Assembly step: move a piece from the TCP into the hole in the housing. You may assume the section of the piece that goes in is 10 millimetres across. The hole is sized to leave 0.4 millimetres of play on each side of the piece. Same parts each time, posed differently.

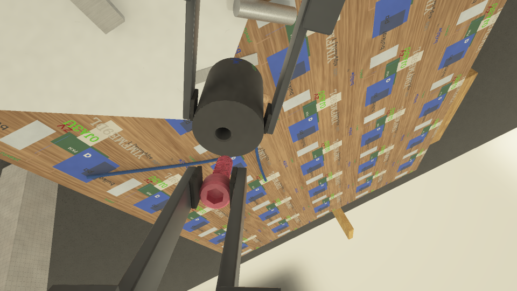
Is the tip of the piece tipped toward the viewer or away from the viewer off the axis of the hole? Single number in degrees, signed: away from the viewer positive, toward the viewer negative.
+20.1
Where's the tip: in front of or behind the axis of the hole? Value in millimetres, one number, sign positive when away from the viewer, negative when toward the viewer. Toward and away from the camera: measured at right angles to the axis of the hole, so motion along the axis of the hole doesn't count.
+3.5
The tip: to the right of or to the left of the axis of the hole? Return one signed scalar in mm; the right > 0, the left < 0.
+4.0
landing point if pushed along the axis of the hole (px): (228, 139)

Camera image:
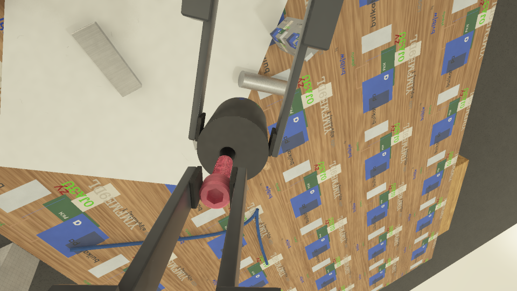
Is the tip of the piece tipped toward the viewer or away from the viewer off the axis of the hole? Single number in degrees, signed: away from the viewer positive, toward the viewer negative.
0.0
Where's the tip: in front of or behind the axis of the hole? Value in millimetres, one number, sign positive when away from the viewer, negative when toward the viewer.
-0.1
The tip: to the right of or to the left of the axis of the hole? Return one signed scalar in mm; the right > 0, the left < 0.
-0.2
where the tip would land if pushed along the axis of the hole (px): (227, 154)

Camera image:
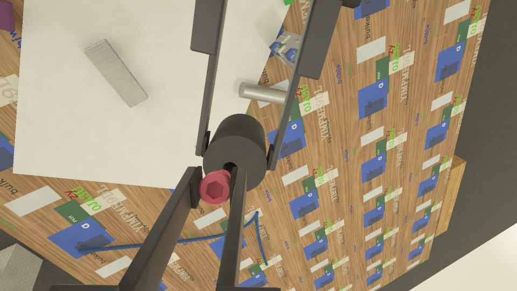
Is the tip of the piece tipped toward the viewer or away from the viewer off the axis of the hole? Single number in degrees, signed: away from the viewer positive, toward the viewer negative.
+19.1
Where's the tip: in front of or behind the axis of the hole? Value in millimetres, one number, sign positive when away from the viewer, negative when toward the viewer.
-8.7
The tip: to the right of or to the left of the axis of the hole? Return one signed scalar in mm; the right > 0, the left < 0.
-3.2
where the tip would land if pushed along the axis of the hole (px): (228, 157)

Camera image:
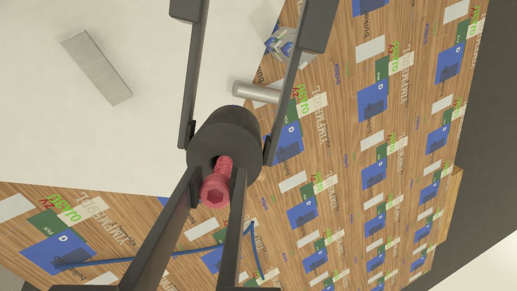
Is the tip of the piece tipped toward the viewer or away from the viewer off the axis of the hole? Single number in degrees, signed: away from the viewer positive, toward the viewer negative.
-2.7
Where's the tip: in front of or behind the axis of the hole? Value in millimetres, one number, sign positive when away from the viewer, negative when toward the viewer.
-2.7
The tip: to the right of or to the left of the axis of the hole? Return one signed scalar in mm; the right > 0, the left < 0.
+3.2
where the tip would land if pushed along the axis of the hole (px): (225, 162)

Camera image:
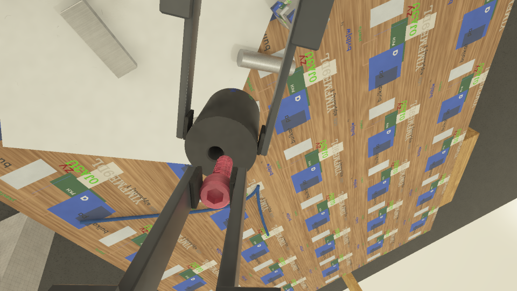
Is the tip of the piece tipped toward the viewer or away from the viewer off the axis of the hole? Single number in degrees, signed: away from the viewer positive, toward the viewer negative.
+7.3
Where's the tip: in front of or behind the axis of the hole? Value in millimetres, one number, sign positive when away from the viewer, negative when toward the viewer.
-3.4
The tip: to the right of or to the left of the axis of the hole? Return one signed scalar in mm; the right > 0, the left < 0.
+7.3
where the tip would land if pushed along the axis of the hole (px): (227, 153)

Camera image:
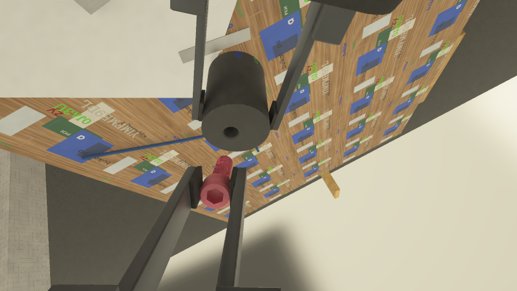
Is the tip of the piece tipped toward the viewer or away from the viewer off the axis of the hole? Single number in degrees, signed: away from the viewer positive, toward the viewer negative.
+28.2
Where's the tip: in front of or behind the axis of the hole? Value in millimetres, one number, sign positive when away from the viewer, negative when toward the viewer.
-3.8
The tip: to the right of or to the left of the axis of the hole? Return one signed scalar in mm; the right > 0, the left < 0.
-3.3
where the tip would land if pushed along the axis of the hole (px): (226, 129)

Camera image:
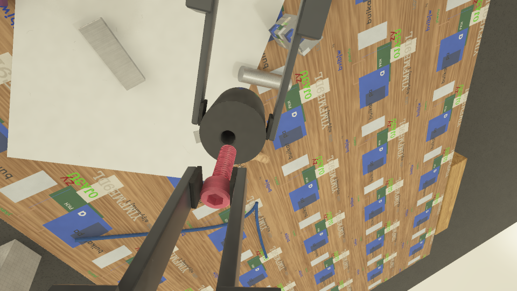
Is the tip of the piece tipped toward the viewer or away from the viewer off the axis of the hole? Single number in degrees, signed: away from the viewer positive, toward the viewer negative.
-16.7
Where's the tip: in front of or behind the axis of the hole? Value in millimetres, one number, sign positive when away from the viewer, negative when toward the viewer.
-3.0
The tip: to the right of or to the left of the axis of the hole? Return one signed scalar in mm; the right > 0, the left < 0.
+3.0
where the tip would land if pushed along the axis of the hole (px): (233, 135)

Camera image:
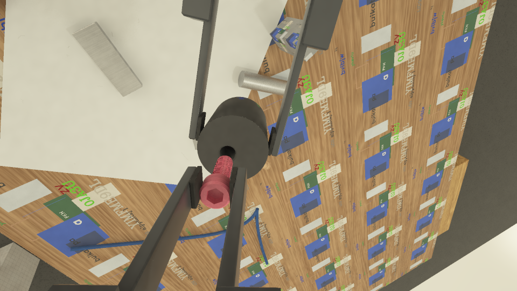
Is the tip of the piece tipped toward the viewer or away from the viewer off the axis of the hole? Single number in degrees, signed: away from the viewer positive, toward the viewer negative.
0.0
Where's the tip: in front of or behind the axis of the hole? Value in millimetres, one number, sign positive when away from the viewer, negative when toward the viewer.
0.0
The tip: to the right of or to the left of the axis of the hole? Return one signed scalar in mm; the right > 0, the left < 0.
0.0
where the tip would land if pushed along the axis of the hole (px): (227, 154)
